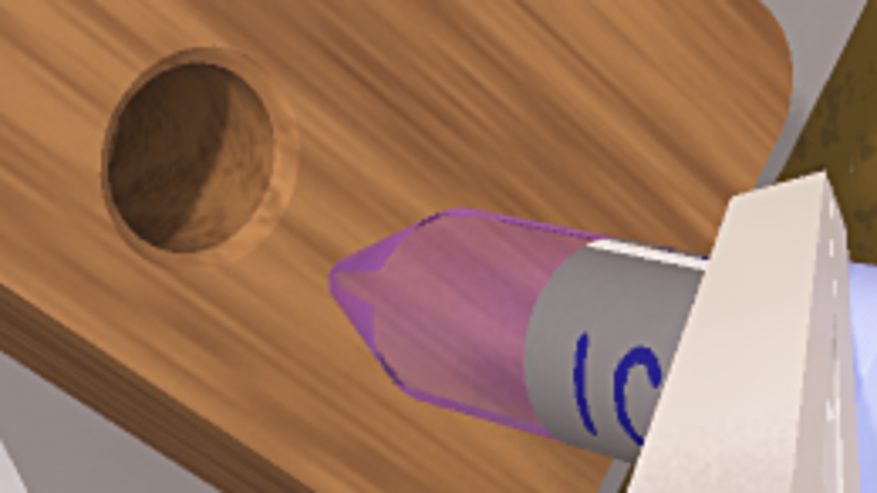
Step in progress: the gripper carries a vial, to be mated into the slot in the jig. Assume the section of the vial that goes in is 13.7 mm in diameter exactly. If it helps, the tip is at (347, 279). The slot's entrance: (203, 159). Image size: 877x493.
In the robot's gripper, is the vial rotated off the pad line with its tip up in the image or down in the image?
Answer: Up

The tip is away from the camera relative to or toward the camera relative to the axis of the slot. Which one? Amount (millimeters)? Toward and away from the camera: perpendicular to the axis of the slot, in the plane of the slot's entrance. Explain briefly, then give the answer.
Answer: Tip at (347, 279), slot at (203, 159)
Gap along the axis ≈ 17.6 mm
Pushed straight in, it lands at (214, 249)
Its miss has a component of 31.4 px away from the camera
Scale that way ≈ 11.02 px/mm
Offset = 31.4 / 11.02 = 2.8 mm
=> Away, 2.8 mm

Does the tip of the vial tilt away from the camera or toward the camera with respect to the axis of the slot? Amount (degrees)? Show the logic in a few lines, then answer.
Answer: If it were straight, the vial would be seen about 37° from end-on
It's seen about 37° from end-on
Its tail end leans 37 - 37 = 0°
=> 0°
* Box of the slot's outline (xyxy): [117, 64, 284, 254]
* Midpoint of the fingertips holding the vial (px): (839, 355)
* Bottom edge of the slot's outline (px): (180, 254)
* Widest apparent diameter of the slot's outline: 193 px
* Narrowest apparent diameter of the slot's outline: 164 px
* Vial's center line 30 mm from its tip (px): (624, 348)
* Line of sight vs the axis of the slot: 33°
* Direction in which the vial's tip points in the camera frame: [-0.74, -0.06, 0.67]
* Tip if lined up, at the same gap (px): (336, 184)
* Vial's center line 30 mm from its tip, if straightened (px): (621, 342)
